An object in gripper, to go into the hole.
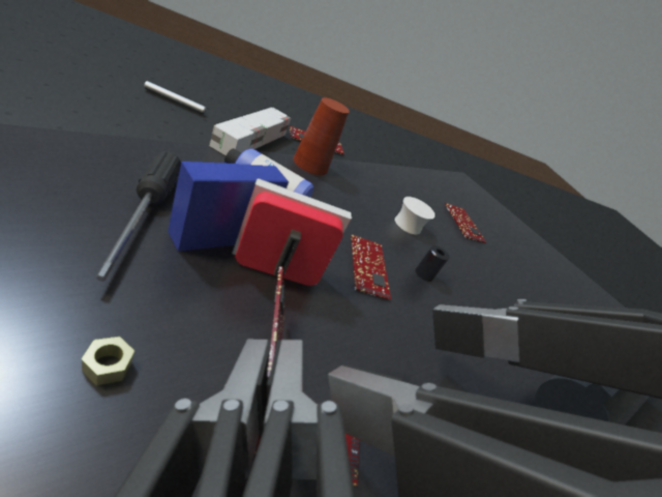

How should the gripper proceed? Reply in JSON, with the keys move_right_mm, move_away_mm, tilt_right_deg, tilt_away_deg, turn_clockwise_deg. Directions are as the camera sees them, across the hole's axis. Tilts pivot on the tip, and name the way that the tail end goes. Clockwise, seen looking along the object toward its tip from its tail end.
{"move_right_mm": -0.2, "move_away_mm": 1.0, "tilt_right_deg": -2, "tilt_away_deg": -1, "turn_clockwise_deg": 22}
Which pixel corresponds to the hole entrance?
(286, 258)
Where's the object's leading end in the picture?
(282, 285)
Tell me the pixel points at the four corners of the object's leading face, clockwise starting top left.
(279, 266), (282, 266), (285, 303), (282, 303)
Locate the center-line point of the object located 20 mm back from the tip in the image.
(279, 314)
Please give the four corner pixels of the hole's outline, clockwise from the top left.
(292, 239), (296, 241), (281, 275), (277, 273)
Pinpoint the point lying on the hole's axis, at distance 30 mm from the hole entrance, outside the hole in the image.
(281, 293)
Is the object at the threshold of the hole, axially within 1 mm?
no
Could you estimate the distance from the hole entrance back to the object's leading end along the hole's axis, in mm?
24.9
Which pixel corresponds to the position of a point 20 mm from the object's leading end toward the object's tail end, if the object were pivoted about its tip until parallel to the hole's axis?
(278, 313)
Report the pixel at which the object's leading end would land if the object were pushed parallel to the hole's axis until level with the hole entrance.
(287, 256)
